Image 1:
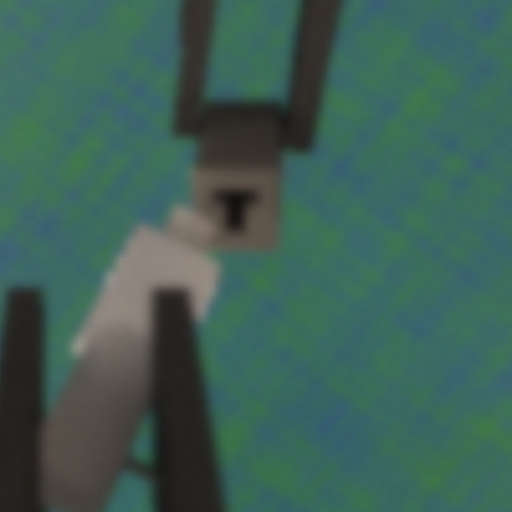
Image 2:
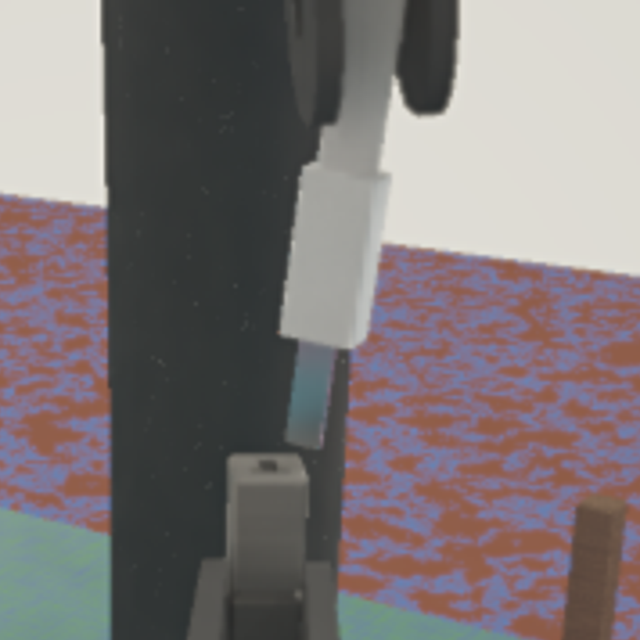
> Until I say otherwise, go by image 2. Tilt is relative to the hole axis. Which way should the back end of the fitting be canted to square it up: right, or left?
It should be canted left.

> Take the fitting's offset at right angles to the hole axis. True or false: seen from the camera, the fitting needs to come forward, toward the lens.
True

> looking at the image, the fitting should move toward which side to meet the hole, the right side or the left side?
the left side

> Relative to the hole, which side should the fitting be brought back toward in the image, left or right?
Left

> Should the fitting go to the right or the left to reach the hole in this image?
The left

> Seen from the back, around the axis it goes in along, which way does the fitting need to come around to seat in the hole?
Counterclockwise

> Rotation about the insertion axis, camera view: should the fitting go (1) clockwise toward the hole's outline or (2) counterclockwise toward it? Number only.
2

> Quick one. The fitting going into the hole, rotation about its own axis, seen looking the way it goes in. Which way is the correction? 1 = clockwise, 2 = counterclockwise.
2
